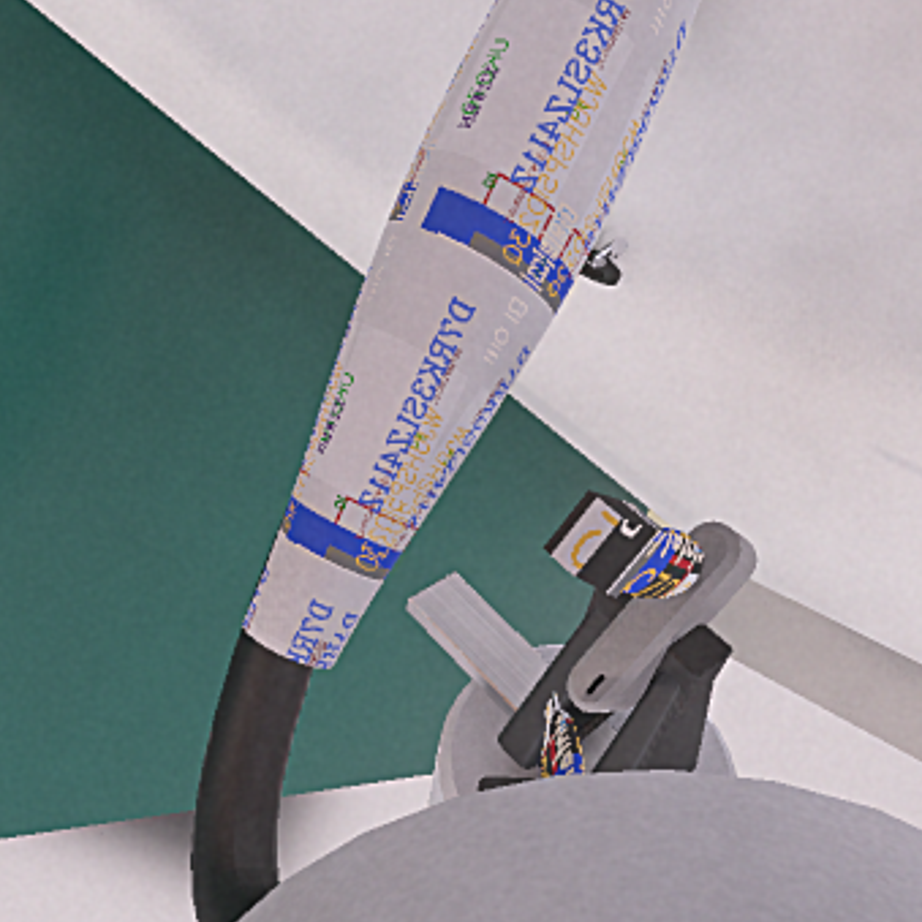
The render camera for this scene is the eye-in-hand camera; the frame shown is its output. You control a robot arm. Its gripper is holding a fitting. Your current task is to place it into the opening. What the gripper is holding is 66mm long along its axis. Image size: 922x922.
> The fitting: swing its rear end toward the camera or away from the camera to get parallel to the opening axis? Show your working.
Tip at x=550, y=702
20 mm back along its center line: x=557, y=747
If it were straight, that would be at x=504, y=705
The difference has a component of 43.7 px toward the camera
At about 5.37 px/mm, that's 43.7 / 5.37 = 8.1 mm
Its rear end leans asin(8.1 / 20) = 24° that way, so its tip points away from the camera
=> away
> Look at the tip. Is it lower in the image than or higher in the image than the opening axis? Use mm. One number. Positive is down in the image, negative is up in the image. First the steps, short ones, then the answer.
Tip at x=550, y=702, opening at x=595, y=684
Gap along the axis ≈ 7.1 mm
Pushed straight in, it lands at x=565, y=702
Its miss has a component of 16.6 px down in the image
Scale that way ≈ 5.11 px/mm
Offset = 16.6 / 5.11 = 3.2 mm
=> 3.2
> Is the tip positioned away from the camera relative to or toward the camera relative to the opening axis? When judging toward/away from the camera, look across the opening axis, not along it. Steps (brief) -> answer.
Tip at x=550, y=702, opening at x=595, y=684
Gap along the axis ≈ 7.1 mm
Pushed straight in, it lands at x=565, y=702
Its miss has a component of 30.8 px away from the camera
Scale that way ≈ 4.8 px/mm
Offset = 30.8 / 4.8 = 6.4 mm
=> away
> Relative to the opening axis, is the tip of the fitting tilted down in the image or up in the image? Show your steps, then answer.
Tip at x=550, y=702
20 mm back along its center line: x=557, y=747
If it were straight, that would be at x=504, y=705
The difference has a component of 43.6 px down in the image
At about 5.91 px/mm, that's 43.6 / 5.91 = 7.4 mm
Its rear end leans asin(7.4 / 20) = 22° that way, so its tip points up in the image
=> up
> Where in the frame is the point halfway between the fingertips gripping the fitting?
x=565, y=812
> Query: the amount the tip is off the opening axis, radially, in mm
7.2
